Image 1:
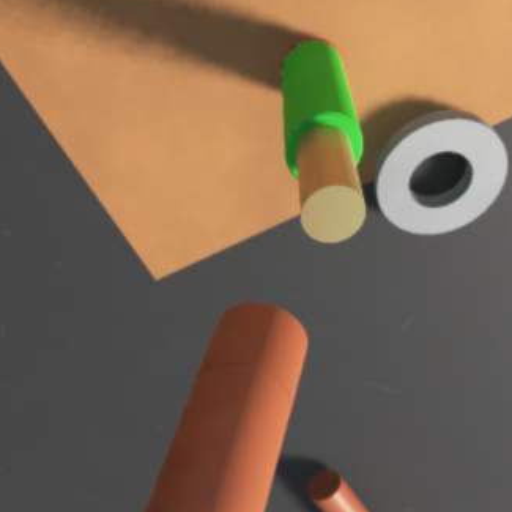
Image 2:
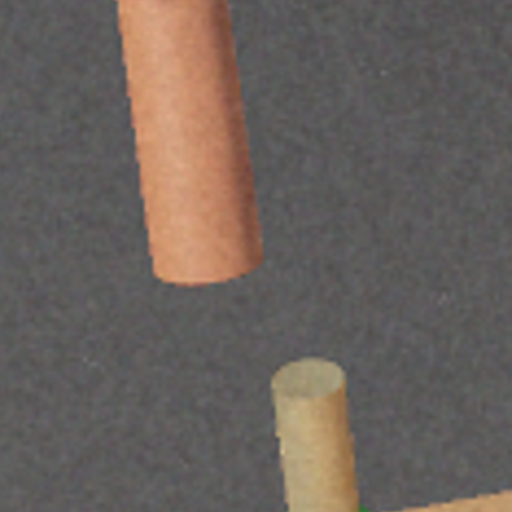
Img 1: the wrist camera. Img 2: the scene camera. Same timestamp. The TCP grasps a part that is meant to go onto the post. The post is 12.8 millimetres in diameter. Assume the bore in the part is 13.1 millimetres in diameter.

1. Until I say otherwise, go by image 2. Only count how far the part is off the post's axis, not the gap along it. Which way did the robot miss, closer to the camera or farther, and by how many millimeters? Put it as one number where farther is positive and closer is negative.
+21.2 mm

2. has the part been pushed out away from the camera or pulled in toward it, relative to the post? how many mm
pushed out away from the camera, 21.2 mm

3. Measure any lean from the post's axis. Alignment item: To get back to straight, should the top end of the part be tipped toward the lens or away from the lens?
The top end should be tipped 13° toward the lens.

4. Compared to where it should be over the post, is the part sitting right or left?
left

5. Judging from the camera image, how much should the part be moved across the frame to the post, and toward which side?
14.7 mm toward the right
